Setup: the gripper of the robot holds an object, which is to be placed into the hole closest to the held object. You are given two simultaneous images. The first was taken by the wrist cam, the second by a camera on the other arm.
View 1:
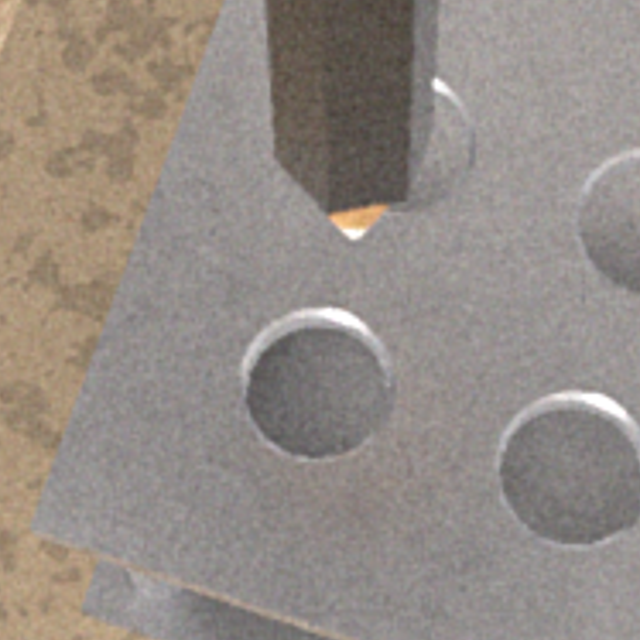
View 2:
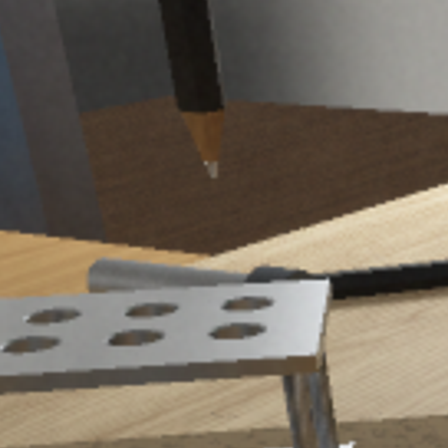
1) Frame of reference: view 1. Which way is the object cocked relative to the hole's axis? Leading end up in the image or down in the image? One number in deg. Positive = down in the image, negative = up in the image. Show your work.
Leading end at (354, 230)
20 mm back along its center line: (353, 104)
If it were straight, that would be at (352, 141)
The difference has a component of 37.3 px up in the image
At about 15.55 px/mm, that's 37.3 / 15.55 = 2.4 mm
Its upper end leans asin(2.4 / 20) = 7° that way, so its leading end points down in the image
Answer: 7
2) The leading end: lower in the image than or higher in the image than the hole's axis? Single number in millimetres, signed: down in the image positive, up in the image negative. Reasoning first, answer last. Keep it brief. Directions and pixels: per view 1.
Leading end at (354, 230), hole at (316, 385)
Gap along the axis ≈ 27.7 mm
Pushed straight in, it lands at (356, 330)
Its miss has a component of 54.8 px up in the image
Scale that way ≈ 12.85 px/mm
Offset = 54.8 / 12.85 = 4.3 mm
Answer: -4.3
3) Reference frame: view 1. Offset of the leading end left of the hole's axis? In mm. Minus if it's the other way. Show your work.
Leading end at (354, 230), hole at (316, 385)
Gap along the axis ≈ 27.7 mm
Pushed straight in, it lands at (356, 330)
Its miss has a component of 40.2 px right
Scale that way ≈ 13.12 px/mm
Offset = 40.2 / 13.12 = 3.1 mm
Answer: -3.1
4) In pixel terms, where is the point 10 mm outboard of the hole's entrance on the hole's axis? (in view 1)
(314, 354)
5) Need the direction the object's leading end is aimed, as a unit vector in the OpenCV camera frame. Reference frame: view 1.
[0.03, 0.46, 0.89]
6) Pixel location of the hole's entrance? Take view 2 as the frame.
(247, 303)
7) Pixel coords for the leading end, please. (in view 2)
(213, 177)
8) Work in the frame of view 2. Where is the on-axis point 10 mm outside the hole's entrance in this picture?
(239, 257)
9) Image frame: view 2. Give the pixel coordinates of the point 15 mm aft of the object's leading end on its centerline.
(201, 101)
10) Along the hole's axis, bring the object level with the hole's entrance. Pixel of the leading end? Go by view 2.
(237, 310)
